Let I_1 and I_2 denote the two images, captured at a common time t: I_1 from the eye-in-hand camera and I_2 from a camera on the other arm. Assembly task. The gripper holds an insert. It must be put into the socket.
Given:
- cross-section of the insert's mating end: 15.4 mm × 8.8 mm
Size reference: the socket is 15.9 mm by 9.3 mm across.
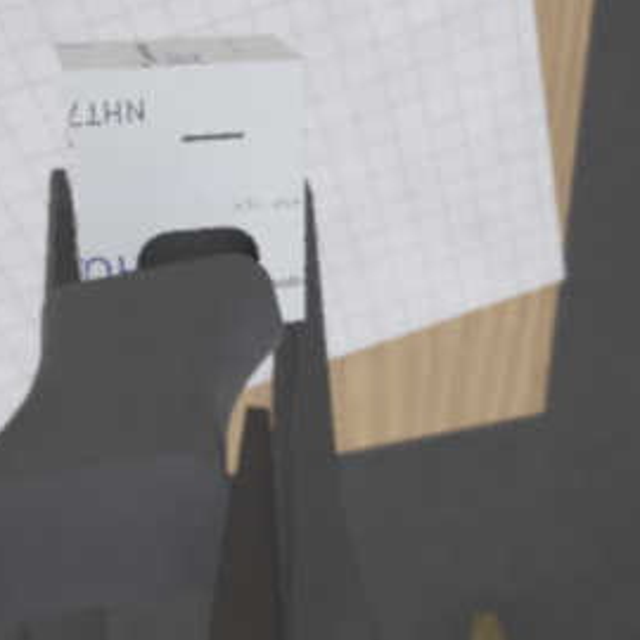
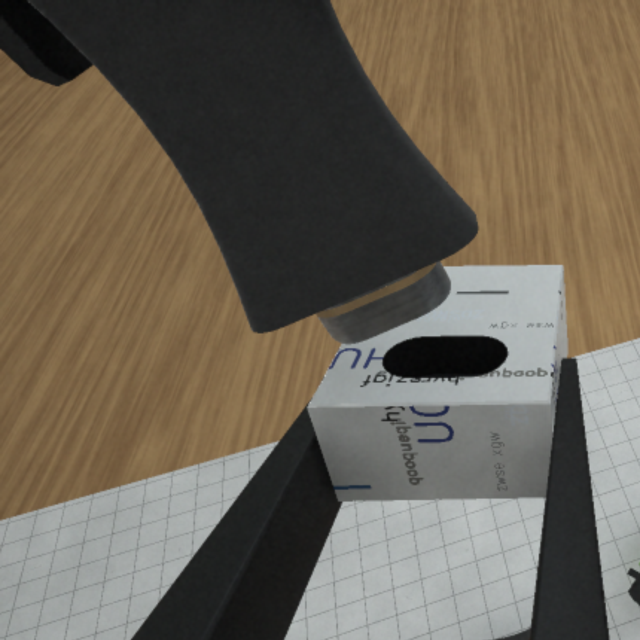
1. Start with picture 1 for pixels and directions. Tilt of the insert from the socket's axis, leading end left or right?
Right
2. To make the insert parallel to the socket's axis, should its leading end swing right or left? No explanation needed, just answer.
Left
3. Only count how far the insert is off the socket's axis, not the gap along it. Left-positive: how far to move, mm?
-5 mm
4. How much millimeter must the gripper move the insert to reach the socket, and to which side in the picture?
5 mm to the right
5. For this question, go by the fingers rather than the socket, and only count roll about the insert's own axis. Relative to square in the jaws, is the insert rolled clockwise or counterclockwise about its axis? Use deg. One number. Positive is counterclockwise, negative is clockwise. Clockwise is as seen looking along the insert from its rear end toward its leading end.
13
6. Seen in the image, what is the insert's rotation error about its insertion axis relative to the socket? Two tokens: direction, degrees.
anticlockwise 13
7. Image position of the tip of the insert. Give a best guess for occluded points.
(171, 299)
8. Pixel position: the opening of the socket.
(199, 263)
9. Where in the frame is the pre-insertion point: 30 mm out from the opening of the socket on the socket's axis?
(251, 368)
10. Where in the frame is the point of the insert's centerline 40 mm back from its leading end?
(97, 488)
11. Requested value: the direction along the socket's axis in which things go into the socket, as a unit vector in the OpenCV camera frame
[-0.30, -0.45, 0.84]
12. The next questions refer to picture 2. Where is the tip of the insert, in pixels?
(394, 311)
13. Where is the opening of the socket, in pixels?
(445, 355)
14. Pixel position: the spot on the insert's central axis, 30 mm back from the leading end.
(239, 63)
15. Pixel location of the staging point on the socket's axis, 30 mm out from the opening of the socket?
(403, 119)
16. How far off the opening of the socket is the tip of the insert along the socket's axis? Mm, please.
7 mm
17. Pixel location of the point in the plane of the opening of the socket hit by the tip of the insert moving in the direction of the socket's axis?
(405, 362)
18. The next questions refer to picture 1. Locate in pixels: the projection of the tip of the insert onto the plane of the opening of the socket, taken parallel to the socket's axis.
(161, 276)
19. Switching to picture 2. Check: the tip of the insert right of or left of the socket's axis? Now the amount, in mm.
Left, 5 mm
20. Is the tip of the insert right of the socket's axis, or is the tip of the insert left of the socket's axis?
Left
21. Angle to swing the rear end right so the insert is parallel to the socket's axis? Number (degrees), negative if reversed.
18
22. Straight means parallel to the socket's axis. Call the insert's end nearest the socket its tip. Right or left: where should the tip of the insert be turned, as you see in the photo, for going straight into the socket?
left
